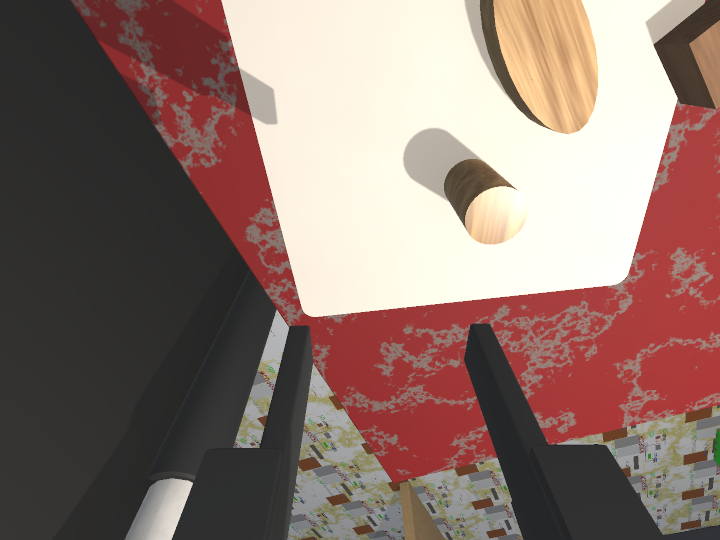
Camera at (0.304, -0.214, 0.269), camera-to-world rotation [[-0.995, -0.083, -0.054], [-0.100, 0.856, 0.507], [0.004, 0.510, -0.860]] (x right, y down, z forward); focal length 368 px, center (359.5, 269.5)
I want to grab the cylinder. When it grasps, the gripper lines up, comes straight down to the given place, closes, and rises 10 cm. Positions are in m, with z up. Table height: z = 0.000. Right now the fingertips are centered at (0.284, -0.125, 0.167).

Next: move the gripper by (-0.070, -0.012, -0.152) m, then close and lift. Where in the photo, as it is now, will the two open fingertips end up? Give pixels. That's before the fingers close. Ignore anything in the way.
(434, 191) and (512, 190)

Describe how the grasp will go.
It's held firmly, and lifts cleanly.
